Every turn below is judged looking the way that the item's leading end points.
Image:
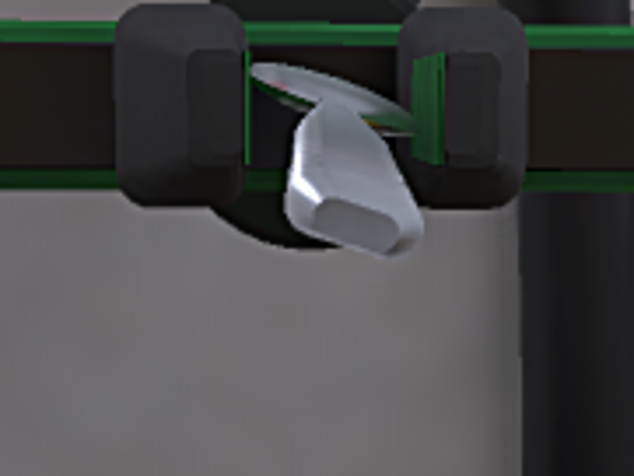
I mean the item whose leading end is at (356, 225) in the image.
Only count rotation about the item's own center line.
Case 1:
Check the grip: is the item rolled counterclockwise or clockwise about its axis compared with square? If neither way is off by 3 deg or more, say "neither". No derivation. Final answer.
counterclockwise
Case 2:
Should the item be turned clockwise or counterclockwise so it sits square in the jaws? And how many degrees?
clockwise, 18 deg
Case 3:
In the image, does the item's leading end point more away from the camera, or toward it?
toward
